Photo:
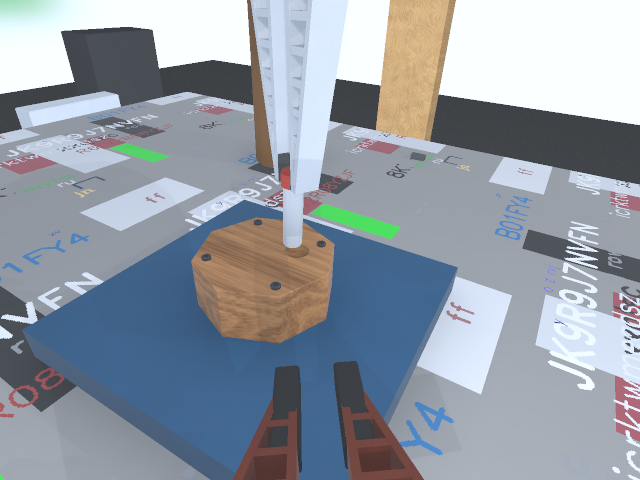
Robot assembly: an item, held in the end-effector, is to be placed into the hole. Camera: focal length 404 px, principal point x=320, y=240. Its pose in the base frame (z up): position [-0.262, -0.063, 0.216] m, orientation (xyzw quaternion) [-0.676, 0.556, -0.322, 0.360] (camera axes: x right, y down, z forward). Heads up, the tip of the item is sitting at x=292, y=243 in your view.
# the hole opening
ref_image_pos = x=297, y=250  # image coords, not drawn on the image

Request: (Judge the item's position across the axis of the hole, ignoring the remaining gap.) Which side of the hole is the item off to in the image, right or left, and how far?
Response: Left, 3 mm
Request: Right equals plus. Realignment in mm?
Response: 3 mm
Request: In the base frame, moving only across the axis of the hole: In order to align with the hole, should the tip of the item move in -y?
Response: yes
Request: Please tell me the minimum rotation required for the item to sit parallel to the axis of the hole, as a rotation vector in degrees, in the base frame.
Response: [-1, 2, 0]
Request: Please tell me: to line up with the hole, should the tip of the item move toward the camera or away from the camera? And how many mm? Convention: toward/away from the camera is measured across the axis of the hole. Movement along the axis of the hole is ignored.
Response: toward, 3 mm
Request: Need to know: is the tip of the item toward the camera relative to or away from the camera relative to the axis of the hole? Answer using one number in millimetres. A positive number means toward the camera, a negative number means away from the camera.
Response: -3
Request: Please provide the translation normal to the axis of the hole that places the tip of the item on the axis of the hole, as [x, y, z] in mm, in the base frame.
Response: [-2.4, -3.3, 0.0]
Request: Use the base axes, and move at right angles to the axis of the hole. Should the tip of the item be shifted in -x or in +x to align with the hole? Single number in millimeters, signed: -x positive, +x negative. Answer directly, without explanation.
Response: 2
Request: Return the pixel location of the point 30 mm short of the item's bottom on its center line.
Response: x=293, y=194
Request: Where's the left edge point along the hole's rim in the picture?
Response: x=284, y=250
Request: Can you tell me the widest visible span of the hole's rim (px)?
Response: 25 px
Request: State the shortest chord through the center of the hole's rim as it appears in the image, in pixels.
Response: 14 px
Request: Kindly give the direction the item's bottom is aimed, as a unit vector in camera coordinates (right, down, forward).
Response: [-0.05, 0.83, 0.56]
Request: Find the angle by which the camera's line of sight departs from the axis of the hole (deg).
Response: 56 deg
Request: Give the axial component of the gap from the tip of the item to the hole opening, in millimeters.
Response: 3 mm
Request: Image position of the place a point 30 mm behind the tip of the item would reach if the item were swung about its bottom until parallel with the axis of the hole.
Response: x=292, y=194
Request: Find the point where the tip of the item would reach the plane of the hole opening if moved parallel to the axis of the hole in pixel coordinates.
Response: x=292, y=247
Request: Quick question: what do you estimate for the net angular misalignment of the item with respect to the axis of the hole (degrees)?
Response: 2 deg
